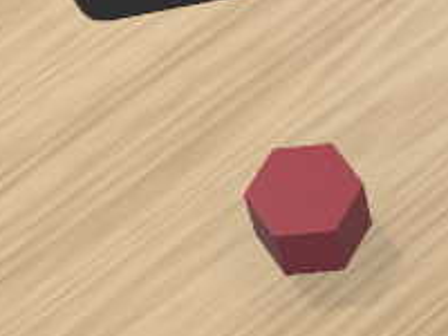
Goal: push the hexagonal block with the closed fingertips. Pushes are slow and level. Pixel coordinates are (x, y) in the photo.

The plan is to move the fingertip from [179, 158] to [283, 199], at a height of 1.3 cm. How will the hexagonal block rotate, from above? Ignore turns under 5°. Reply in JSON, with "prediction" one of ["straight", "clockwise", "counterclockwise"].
{"prediction": "straight"}
